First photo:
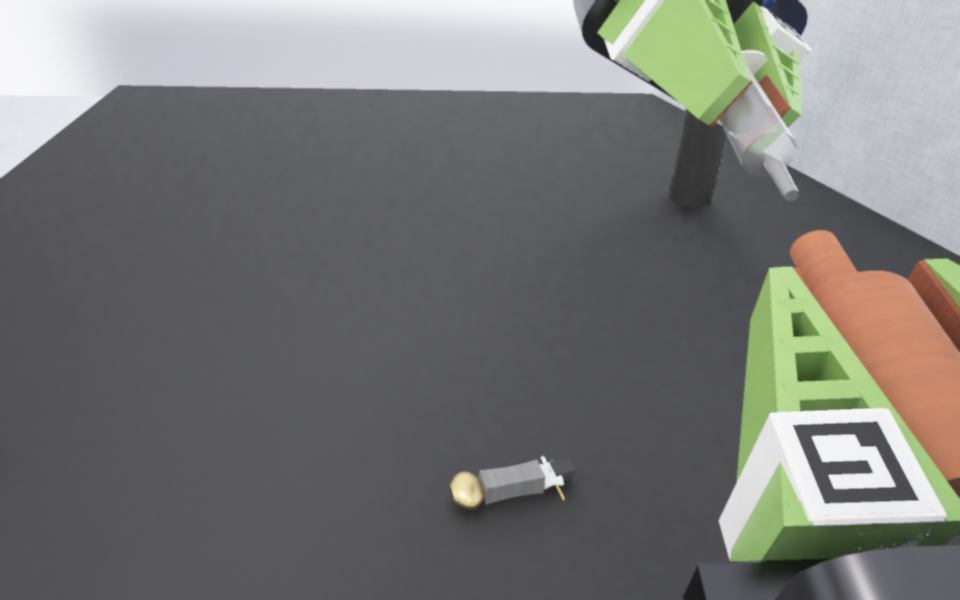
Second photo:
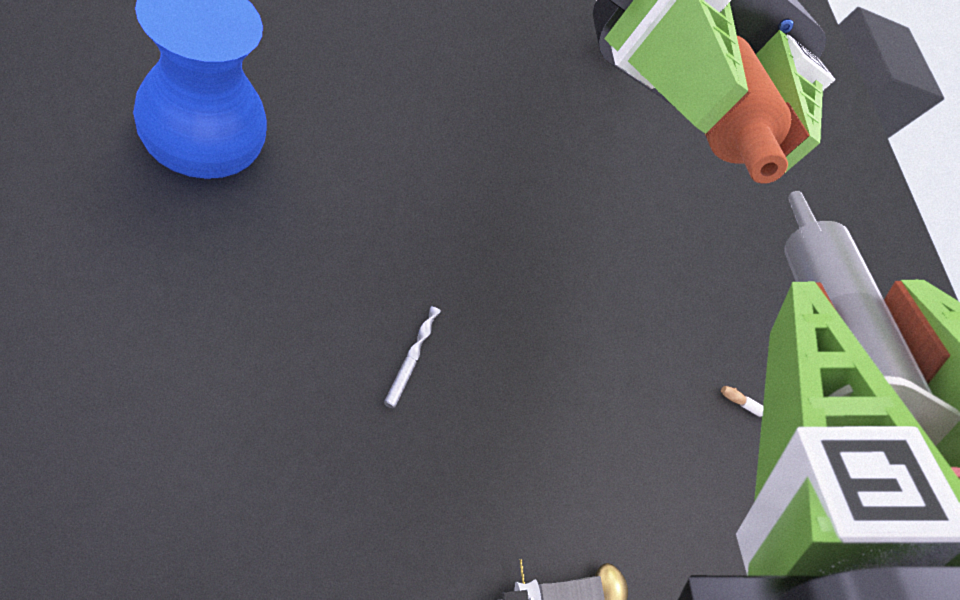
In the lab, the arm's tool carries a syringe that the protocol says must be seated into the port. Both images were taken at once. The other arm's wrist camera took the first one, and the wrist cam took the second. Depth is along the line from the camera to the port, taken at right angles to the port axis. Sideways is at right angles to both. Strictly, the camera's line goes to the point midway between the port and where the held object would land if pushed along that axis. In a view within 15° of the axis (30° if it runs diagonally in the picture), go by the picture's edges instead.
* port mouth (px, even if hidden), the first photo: x=812, y=245
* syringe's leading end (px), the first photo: x=791, y=195
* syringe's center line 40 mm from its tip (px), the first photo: x=747, y=117
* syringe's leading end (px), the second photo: x=795, y=196
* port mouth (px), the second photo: x=769, y=169
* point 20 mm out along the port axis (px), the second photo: x=791, y=213
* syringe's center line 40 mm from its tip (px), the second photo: x=844, y=307
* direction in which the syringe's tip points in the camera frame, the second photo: [0.09, -0.71, 0.70]
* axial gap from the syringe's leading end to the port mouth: 15.9 mm
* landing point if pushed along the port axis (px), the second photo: x=777, y=162
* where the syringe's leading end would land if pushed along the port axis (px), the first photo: x=816, y=236

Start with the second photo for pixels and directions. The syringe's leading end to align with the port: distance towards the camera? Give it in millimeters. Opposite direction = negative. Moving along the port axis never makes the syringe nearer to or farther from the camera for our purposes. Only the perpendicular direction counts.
-1.0

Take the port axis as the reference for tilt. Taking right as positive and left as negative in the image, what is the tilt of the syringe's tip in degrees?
2.2°

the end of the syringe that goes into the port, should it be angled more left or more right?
left

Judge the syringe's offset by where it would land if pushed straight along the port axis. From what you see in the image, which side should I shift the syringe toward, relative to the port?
The left
